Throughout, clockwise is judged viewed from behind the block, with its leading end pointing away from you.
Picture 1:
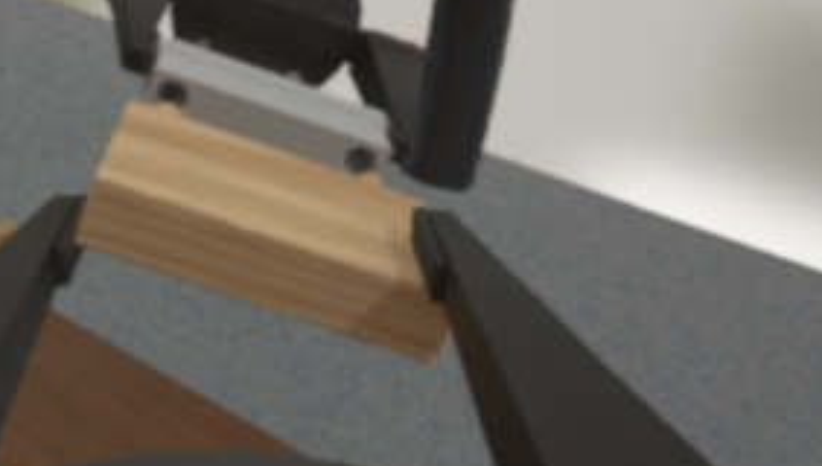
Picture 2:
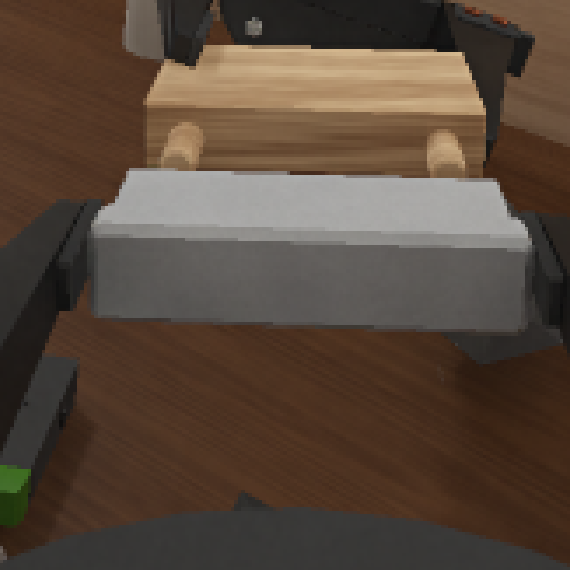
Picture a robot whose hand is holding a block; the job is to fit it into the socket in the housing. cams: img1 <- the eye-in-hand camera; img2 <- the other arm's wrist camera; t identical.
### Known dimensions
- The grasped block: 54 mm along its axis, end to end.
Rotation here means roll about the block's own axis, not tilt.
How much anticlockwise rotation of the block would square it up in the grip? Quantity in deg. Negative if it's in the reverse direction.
18.0
